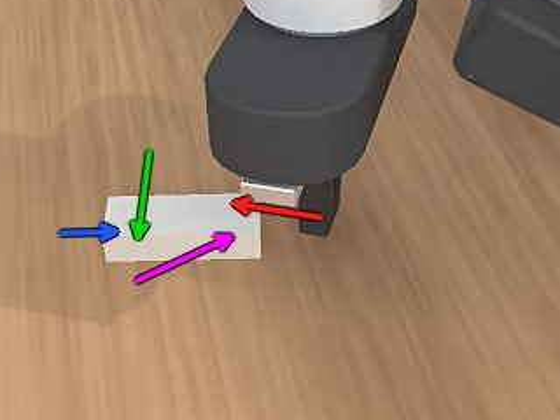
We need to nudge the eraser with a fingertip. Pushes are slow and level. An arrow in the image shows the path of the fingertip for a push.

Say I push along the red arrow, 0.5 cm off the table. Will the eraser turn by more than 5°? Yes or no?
Yes
